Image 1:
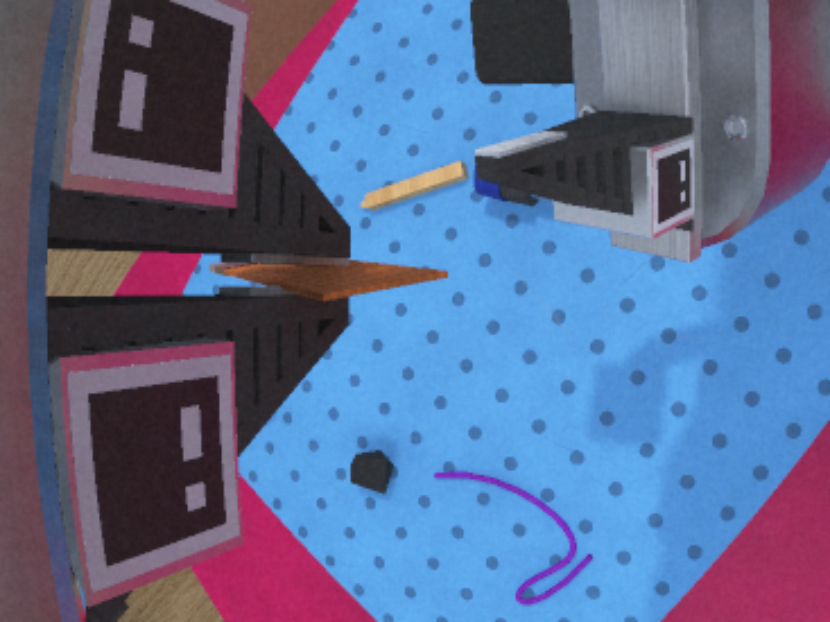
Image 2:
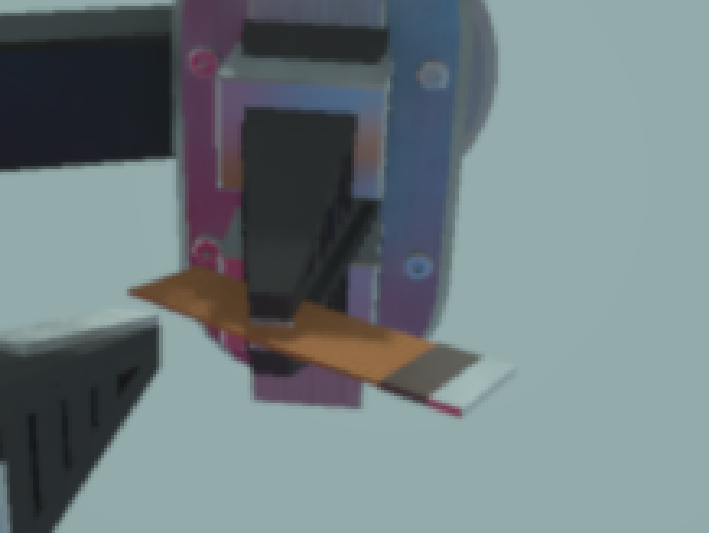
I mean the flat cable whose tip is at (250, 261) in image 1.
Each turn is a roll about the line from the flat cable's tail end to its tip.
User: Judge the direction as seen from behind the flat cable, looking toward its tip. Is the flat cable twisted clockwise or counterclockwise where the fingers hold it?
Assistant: counterclockwise
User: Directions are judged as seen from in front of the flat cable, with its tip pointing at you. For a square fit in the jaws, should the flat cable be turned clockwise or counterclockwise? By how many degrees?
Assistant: counterclockwise, 10°
